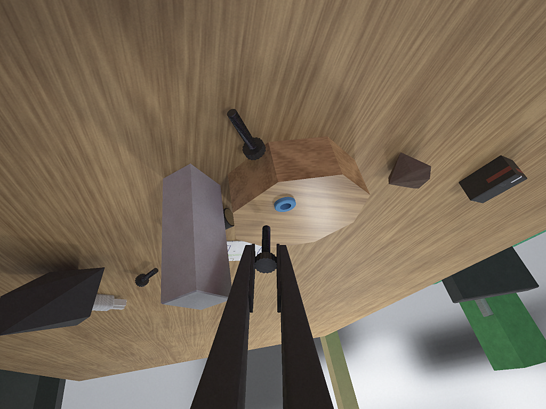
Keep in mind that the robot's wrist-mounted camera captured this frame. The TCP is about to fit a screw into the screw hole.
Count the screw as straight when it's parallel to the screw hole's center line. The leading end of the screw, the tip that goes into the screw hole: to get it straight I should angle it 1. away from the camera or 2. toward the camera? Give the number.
2
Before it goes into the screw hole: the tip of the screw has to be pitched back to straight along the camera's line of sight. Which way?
Toward the lens
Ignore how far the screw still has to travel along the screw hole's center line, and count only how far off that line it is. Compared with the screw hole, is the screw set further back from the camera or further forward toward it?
Further back
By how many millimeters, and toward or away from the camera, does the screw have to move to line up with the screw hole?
13.8 mm toward the camera.
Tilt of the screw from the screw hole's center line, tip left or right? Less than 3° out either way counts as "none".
Right
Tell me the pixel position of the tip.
(266, 228)
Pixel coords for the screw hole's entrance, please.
(285, 206)
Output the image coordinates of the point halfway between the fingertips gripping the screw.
(265, 252)
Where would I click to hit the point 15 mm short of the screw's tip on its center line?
(266, 245)
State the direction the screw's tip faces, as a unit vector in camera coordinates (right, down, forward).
[-0.01, -0.60, 0.80]
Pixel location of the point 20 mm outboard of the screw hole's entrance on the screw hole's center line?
(293, 238)
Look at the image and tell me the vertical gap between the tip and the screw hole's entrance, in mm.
3.7
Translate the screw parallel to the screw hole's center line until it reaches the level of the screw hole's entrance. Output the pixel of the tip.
(265, 222)
